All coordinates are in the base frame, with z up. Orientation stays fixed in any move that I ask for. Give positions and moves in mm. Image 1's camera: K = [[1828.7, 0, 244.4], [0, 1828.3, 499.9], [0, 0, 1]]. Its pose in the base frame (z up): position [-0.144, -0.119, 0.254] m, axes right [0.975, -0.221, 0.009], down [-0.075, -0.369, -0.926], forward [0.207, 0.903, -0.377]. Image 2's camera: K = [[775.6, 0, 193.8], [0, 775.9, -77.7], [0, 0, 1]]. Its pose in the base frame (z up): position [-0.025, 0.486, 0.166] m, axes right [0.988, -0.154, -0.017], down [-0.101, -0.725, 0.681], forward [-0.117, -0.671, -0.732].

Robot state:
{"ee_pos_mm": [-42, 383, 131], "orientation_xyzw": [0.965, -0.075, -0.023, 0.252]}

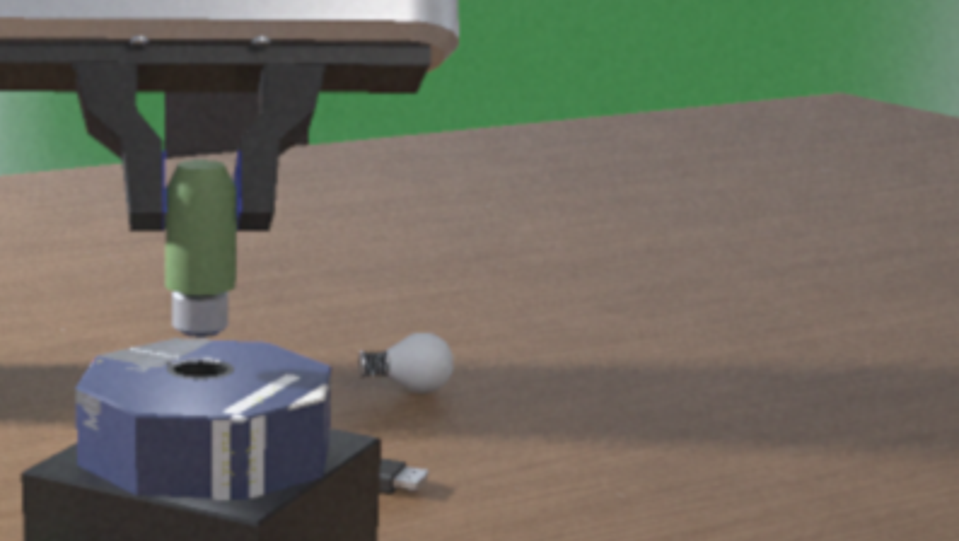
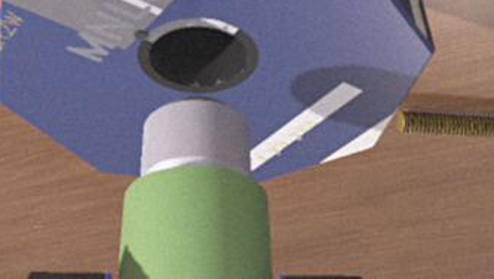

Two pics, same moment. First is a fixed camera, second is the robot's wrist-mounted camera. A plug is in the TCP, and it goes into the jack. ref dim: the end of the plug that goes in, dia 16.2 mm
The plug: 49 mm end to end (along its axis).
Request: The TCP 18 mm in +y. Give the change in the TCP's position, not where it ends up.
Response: [0, 18, 0]
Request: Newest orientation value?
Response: [0.965, -0.075, -0.023, 0.252]
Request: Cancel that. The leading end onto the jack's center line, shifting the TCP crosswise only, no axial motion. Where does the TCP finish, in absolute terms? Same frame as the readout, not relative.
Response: [-42, 383, 131]
